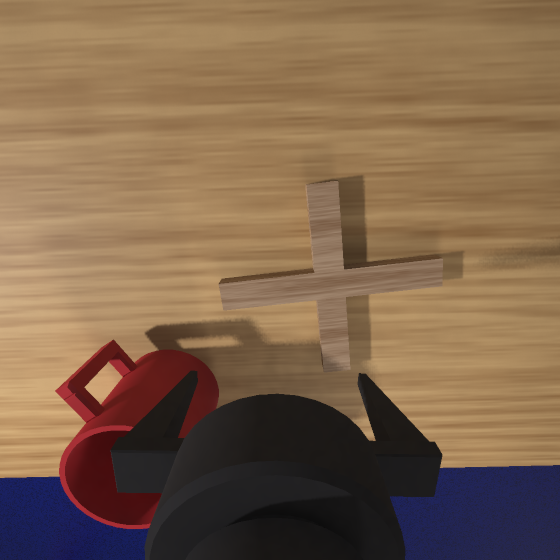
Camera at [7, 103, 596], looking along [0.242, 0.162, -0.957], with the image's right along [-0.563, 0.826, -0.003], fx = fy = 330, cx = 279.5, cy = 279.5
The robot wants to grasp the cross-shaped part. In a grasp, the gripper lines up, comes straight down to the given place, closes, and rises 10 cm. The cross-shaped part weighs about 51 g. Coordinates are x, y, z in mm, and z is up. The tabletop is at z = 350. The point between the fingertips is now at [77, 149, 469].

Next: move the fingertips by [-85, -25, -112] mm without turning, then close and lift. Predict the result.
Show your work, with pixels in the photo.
Open fingertips: [267, 177] and [370, 179]
Their height above the table: 7 mm
Way in: clear.
The fingers overlap it by 7 mm from their tips.
They only catch its edge, so the first finger pushes it aside.
Answer: A finger catches its edge, and pushes it aside.

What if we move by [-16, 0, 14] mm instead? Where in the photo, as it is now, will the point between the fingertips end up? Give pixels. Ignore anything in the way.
[300, 368]

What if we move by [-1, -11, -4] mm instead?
[259, 359]

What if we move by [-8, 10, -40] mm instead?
[300, 334]

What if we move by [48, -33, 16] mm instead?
[146, 443]
